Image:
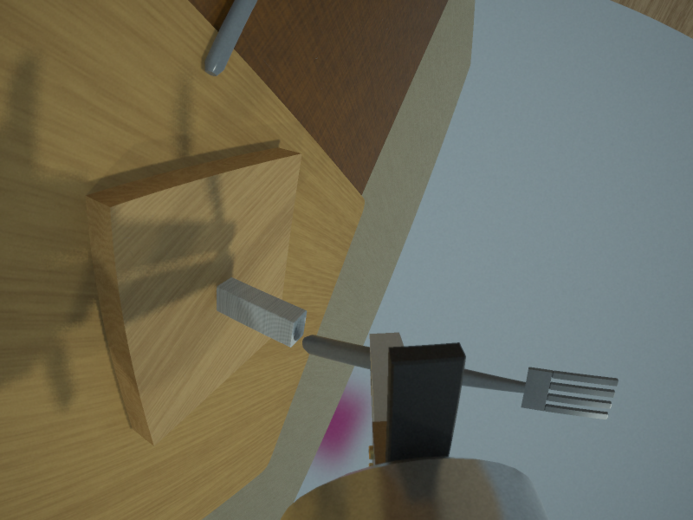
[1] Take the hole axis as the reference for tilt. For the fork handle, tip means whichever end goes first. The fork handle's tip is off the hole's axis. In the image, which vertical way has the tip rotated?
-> Down

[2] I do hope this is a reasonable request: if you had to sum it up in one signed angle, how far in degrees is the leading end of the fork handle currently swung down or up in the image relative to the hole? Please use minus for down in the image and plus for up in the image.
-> -9°

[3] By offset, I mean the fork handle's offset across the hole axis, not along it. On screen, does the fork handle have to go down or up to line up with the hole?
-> Up

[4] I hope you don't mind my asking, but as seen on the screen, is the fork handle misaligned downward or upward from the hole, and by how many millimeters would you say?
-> Downward, 5.0 mm

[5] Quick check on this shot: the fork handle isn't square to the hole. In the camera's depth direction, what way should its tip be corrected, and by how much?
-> Toward the camera, 17°

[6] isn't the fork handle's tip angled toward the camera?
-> no

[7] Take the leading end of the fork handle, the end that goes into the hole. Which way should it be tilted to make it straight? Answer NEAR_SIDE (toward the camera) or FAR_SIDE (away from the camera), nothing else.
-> NEAR_SIDE

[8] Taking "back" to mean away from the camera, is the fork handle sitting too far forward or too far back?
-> too far back
